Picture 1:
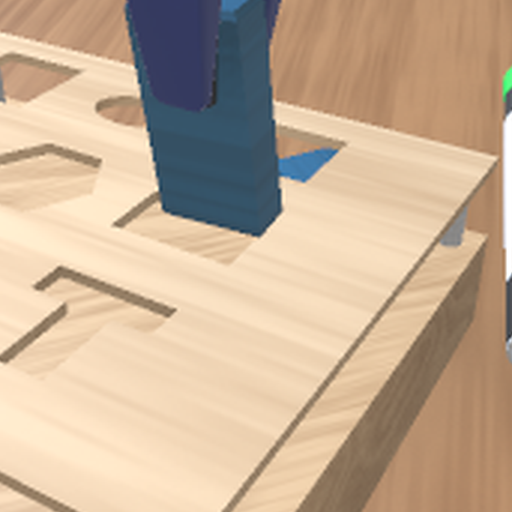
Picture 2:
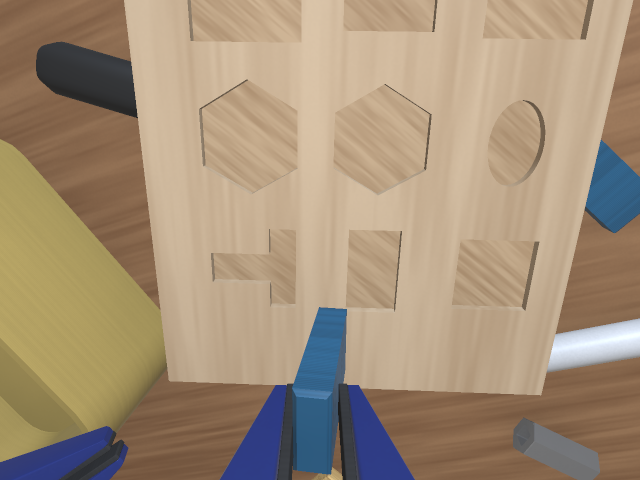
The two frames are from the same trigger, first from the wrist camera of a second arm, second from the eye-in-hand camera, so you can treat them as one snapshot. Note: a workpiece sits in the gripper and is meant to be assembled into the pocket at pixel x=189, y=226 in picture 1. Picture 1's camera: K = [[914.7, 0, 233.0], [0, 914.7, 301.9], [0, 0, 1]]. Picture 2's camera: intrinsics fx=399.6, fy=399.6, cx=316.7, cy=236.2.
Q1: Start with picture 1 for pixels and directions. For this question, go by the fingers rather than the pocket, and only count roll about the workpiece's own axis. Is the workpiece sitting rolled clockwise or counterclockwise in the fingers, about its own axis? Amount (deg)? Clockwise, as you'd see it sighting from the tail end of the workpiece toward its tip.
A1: 0.3° clockwise
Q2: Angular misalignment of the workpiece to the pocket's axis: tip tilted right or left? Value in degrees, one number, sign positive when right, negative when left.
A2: 6.2
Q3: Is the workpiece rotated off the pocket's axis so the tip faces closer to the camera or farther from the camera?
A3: Farther
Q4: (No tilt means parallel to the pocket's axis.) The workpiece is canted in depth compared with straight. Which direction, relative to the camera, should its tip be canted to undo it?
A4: Toward the camera
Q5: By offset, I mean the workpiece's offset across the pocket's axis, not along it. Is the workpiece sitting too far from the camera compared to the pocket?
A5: No
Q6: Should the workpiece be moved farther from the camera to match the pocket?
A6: Yes
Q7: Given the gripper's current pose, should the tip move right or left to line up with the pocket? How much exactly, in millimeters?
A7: 5.6 mm left
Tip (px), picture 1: (222, 216)
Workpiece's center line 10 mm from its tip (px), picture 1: (215, 163)
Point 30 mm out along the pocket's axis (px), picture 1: (184, 68)
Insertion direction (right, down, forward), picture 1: [0.00, 0.80, 0.60]
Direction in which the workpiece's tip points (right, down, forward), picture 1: [0.11, 0.75, 0.65]
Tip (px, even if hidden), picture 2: (332, 337)
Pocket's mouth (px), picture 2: (372, 272)
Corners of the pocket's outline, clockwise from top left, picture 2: (349, 229), (402, 231), (394, 312), (345, 311)
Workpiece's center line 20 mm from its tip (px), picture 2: (322, 382)
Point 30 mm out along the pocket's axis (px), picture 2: (386, 328)
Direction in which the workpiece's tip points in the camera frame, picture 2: [0.14, -0.25, 0.96]
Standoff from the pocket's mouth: 12.1 mm
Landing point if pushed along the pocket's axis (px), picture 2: (332, 314)
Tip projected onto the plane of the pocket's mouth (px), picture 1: (223, 278)
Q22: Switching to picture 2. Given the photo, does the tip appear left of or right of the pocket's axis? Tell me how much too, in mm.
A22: 12.8 mm left
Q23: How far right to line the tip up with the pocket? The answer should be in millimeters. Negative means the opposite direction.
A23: 12.8
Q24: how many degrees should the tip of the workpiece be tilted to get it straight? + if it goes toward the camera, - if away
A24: +4.2°
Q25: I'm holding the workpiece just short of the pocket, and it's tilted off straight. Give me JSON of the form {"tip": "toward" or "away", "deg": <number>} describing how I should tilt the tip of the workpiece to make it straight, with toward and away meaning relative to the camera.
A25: {"tip": "toward", "deg": 4.2}
